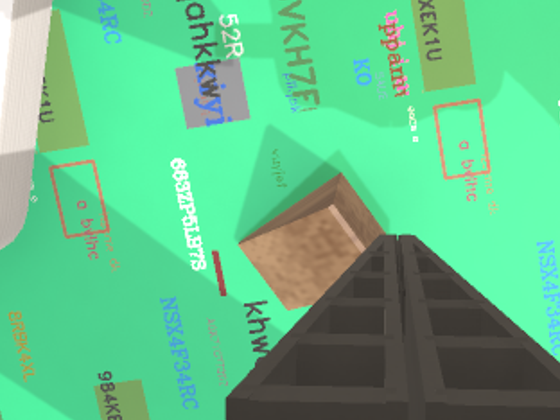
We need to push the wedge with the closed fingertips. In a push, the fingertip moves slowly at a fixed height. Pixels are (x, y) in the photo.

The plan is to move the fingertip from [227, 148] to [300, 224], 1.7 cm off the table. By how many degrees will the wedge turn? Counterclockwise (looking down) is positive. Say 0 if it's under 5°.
0
